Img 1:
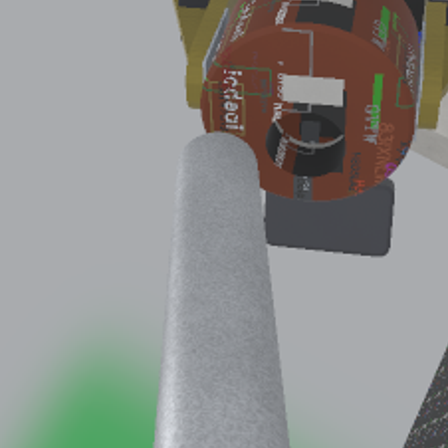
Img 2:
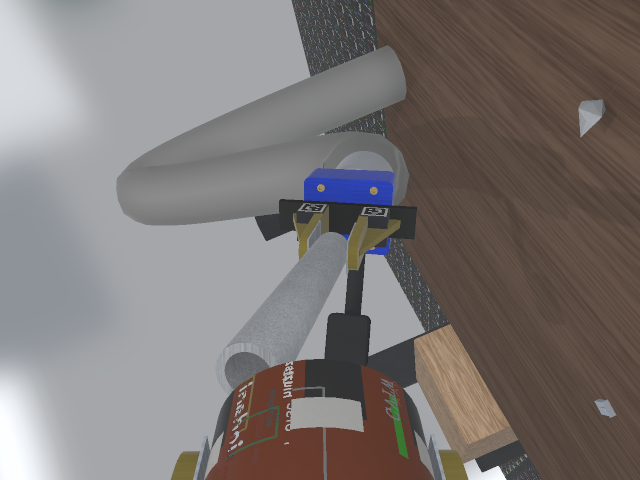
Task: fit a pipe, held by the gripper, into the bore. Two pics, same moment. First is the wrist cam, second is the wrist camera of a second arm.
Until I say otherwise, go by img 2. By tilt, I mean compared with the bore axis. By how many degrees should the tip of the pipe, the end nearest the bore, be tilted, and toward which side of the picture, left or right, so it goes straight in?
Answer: 14° to the right
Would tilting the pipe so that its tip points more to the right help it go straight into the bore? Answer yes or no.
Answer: yes
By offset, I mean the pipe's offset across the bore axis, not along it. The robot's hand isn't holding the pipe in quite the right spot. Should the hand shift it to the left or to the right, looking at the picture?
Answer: It should shift it to the right.
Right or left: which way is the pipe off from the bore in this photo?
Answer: It's off to the left.
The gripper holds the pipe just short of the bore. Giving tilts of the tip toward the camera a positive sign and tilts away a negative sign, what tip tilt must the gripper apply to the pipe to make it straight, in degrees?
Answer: -12°
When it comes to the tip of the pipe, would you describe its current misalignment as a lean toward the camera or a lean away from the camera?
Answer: Toward
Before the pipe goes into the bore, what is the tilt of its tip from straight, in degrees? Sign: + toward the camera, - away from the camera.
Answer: +12°
